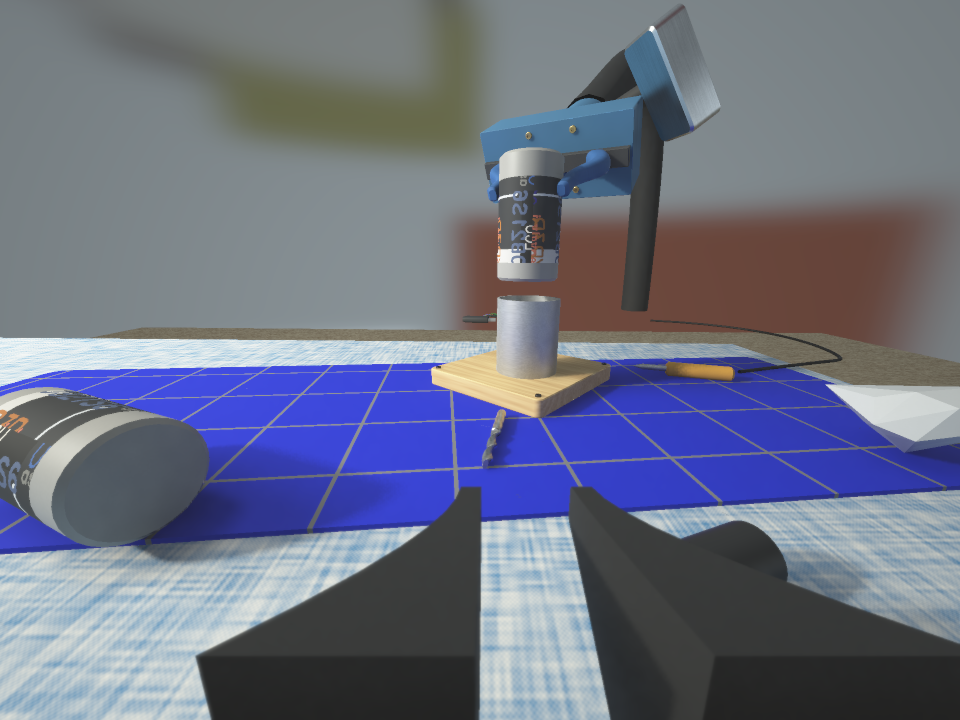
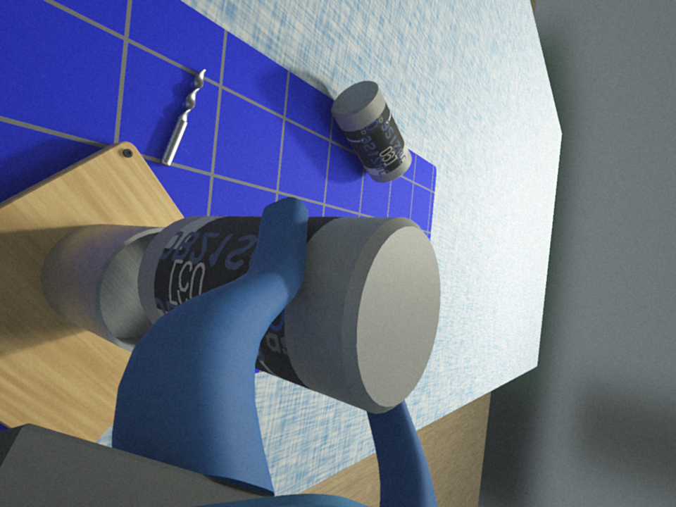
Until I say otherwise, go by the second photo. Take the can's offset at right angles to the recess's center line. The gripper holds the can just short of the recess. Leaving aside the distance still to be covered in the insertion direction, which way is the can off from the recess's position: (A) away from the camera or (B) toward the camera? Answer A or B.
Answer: A

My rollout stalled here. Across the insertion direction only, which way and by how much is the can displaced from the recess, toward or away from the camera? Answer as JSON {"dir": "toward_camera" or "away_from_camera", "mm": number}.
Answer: {"dir": "away_from_camera", "mm": 1.9}

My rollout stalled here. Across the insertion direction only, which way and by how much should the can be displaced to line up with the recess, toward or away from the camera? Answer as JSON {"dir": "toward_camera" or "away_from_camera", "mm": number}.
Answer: {"dir": "toward_camera", "mm": 1.9}

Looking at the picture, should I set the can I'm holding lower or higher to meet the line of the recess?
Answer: lower

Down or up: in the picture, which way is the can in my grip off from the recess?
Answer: up

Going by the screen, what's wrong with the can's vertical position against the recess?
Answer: It's high
